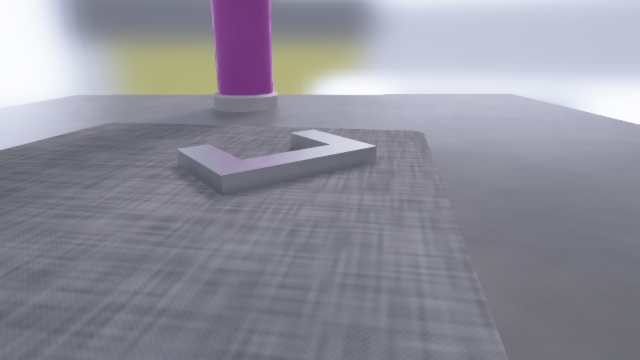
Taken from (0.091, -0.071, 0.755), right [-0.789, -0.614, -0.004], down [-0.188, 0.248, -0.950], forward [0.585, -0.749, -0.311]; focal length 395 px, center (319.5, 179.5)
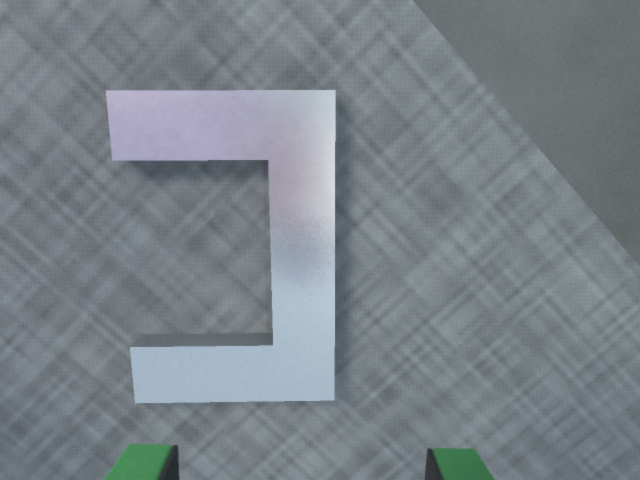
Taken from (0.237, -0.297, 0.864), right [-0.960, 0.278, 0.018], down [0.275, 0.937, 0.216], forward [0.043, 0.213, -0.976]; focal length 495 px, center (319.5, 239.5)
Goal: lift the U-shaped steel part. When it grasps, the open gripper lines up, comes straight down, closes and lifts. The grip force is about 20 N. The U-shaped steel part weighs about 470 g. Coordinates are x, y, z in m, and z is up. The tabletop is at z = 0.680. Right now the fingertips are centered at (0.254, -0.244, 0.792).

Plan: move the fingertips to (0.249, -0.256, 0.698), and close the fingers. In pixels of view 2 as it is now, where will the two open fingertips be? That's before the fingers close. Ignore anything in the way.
(249, 255) and (368, 258)

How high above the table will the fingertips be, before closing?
0.018 m

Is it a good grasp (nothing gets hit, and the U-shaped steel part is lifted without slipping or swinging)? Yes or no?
No
